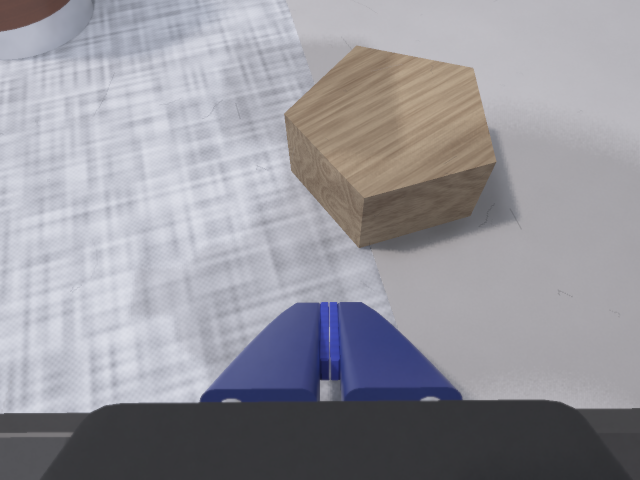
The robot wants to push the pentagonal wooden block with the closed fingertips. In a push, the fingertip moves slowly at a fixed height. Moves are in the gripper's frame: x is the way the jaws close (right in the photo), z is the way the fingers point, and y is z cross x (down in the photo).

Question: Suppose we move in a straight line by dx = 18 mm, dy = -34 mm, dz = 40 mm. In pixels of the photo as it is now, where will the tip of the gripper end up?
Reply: (378, 170)

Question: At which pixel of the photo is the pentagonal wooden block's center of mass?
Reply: (389, 143)

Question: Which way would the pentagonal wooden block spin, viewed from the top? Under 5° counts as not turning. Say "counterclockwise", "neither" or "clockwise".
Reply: neither

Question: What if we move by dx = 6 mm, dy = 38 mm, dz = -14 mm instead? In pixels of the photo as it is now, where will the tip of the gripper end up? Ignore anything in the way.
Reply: (352, 450)

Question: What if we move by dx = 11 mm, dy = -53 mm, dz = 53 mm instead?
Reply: (355, 111)
